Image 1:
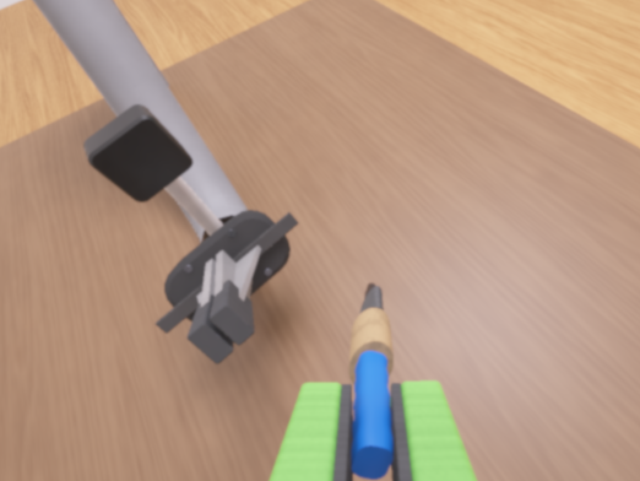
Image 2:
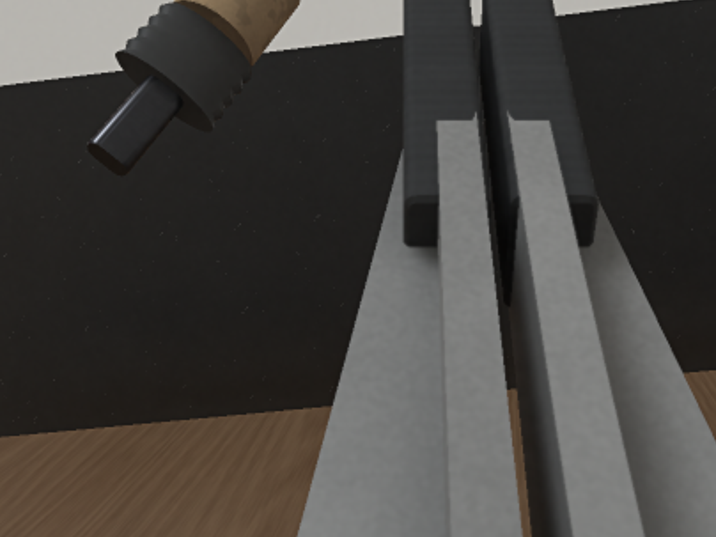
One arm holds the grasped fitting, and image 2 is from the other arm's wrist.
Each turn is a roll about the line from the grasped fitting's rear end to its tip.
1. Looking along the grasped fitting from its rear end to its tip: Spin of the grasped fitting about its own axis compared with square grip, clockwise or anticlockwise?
clockwise
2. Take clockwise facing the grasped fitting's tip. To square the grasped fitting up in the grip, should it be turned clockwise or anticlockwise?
clockwise
